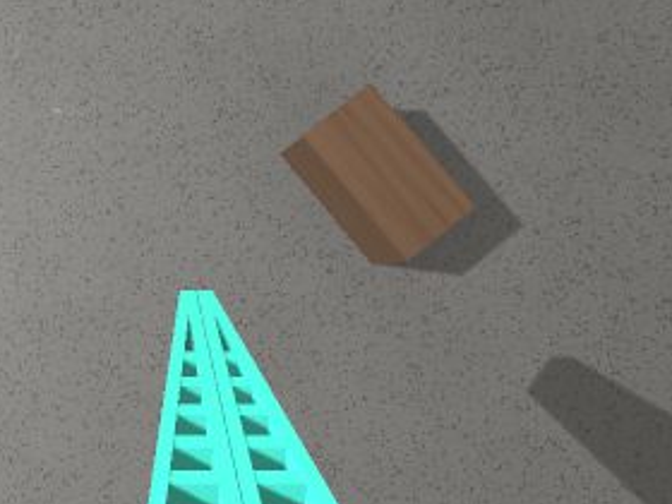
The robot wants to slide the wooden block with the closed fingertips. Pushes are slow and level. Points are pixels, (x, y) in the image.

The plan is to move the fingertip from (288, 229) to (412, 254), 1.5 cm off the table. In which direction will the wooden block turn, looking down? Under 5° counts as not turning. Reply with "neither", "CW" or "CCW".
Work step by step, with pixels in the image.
In the image, it goes mostly right.
The center of mass is at (370, 178). Projected to the push's height, it's at (366, 179).
The push's line passes below the center of mass.
Pushing right, below the center of mass, turns it counterclockwise.
Answer: CCW
